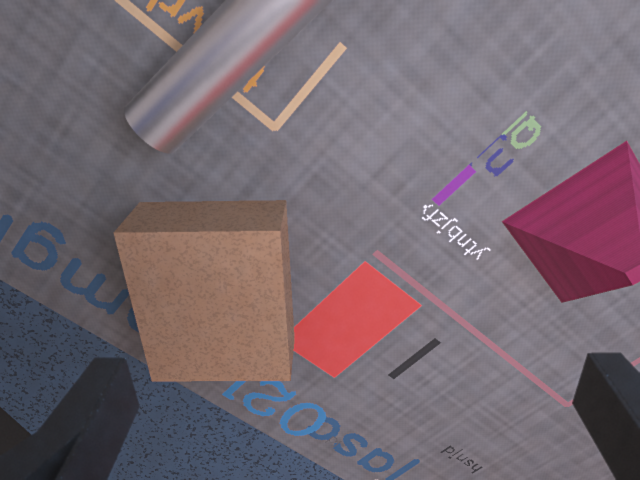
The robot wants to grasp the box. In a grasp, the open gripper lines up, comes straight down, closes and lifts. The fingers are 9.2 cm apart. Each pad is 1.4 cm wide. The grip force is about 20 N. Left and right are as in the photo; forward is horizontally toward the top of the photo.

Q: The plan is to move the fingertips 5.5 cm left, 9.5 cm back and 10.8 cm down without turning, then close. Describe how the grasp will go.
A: It slips out as the fingers close.

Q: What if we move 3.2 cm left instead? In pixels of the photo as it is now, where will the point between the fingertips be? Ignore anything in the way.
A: [198, 378]

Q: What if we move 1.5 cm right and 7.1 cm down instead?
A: [389, 225]
